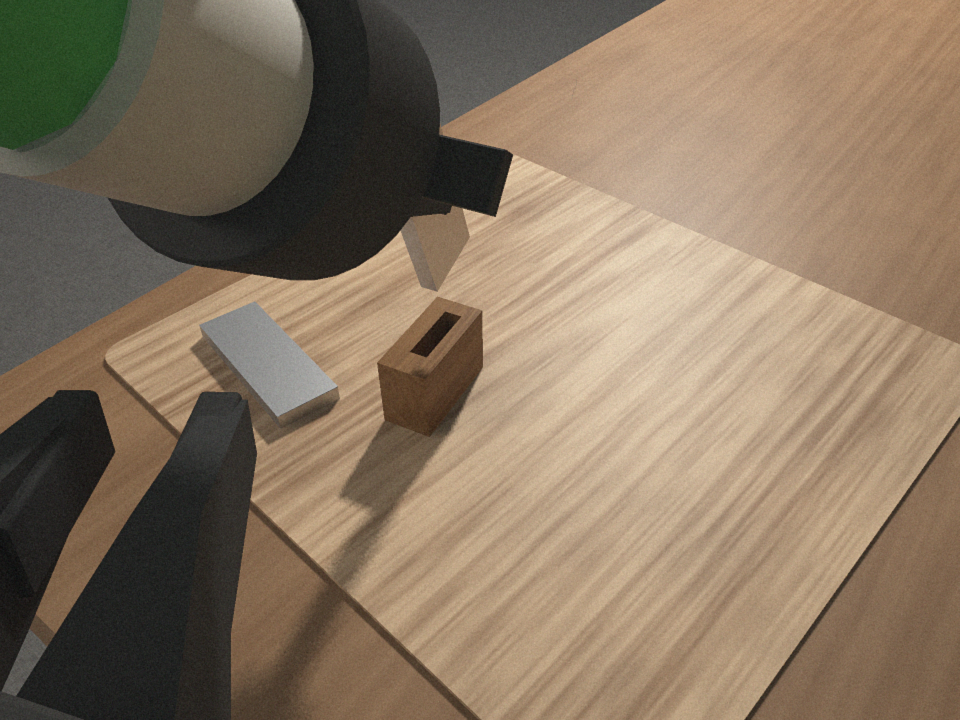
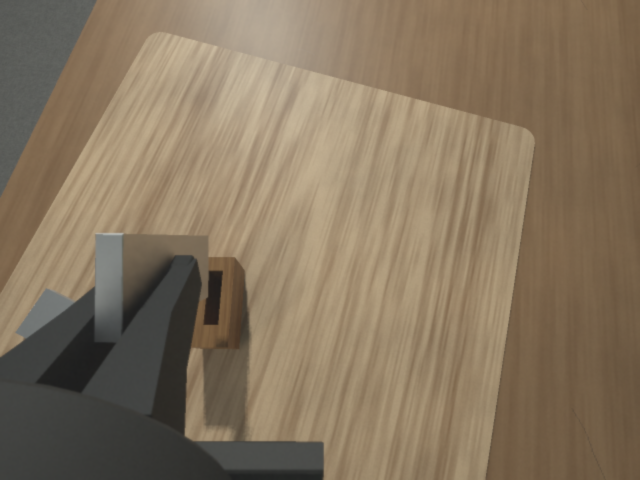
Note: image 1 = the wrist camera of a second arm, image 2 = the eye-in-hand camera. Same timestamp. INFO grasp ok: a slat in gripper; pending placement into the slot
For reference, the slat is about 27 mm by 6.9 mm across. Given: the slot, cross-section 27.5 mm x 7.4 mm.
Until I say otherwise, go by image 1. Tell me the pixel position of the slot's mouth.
x=436, y=333
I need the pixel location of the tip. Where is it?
x=446, y=262
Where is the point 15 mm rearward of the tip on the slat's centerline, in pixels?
x=437, y=235
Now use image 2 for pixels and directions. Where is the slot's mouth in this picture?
x=213, y=297
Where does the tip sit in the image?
x=200, y=266
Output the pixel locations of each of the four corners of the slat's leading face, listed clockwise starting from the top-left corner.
x=193, y=235, x=208, y=235, x=208, y=296, x=192, y=296
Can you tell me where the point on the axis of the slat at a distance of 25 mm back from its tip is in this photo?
x=179, y=271
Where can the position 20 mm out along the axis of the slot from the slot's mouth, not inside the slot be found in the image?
x=202, y=289
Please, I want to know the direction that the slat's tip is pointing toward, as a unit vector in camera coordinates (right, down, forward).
[-0.01, 0.00, 1.00]
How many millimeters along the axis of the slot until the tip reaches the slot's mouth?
27.8 mm
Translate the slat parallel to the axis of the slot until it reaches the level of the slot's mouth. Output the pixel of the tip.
x=216, y=279
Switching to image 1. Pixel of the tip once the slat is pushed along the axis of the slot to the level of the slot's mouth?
x=448, y=320
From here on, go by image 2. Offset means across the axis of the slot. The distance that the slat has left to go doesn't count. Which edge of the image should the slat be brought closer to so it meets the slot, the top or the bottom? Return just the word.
bottom
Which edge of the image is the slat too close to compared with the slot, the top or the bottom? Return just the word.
top
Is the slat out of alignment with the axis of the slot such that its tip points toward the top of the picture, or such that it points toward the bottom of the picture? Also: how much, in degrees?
18.0° up
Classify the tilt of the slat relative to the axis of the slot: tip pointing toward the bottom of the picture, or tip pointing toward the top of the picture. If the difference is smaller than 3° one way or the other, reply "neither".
Up
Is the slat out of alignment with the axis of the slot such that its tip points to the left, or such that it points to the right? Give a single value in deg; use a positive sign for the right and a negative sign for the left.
0.8
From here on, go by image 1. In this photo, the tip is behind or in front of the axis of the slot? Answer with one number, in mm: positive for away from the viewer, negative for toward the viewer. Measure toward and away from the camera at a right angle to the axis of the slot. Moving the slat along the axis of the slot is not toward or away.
7.5
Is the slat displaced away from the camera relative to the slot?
Yes
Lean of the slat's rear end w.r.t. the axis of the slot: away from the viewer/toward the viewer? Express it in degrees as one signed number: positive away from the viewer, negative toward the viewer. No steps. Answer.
-15.2
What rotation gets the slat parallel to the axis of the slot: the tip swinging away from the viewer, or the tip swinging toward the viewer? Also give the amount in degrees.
15.2° toward
